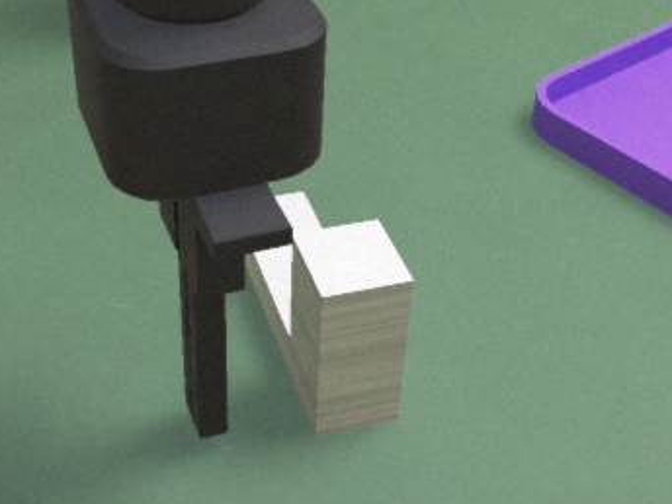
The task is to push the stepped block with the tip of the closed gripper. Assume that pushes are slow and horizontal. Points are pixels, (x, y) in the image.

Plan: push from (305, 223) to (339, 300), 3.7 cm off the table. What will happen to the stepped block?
It slides along with almost no turn.
